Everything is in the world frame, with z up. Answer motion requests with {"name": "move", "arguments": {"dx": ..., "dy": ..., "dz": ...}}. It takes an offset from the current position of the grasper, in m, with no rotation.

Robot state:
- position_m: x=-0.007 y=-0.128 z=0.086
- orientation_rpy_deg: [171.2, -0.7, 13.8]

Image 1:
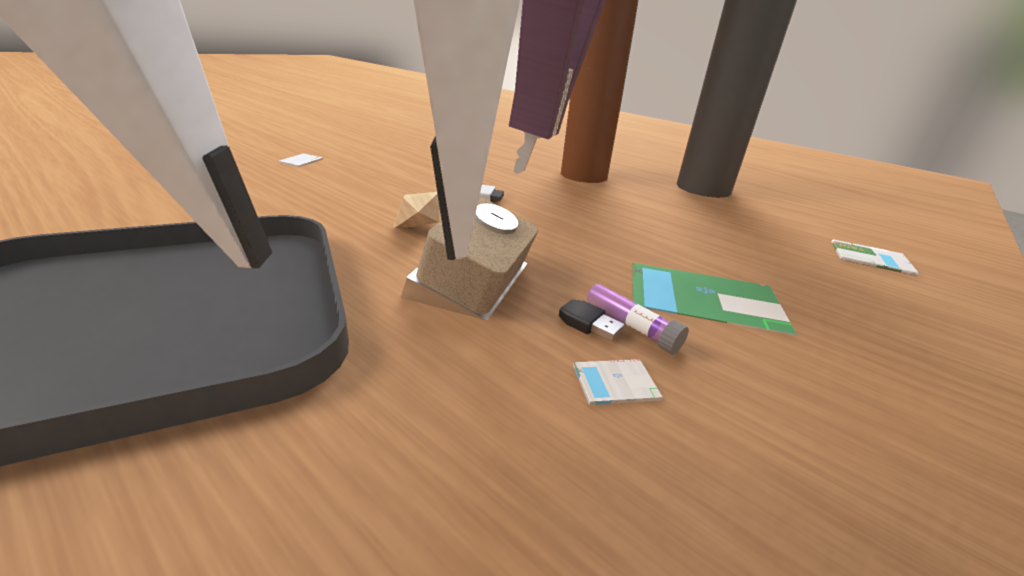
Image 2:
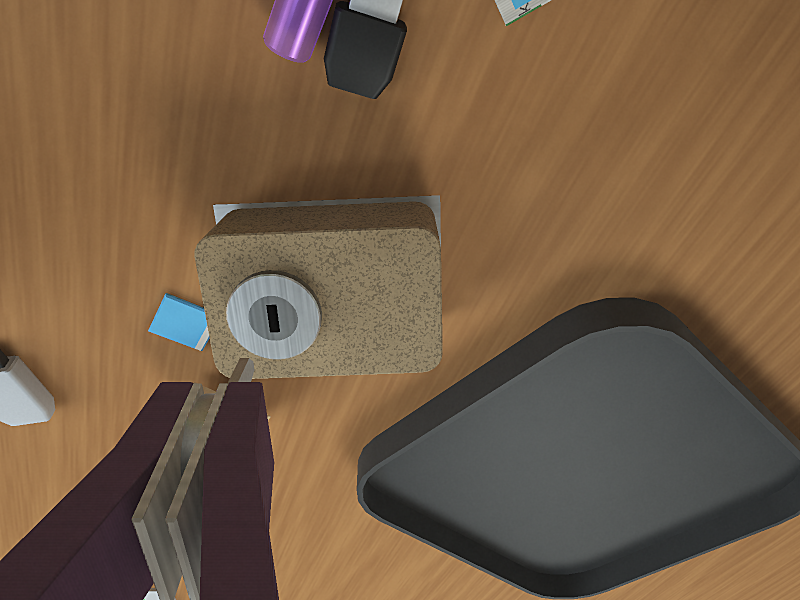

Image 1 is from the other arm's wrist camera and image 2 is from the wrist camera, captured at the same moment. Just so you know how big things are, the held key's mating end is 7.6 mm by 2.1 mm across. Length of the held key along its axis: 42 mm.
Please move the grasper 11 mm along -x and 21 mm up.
{"name": "move", "arguments": {"dx": -0.011, "dy": 0.000, "dz": 0.021}}
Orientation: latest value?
[171.2, -0.7, 13.8]
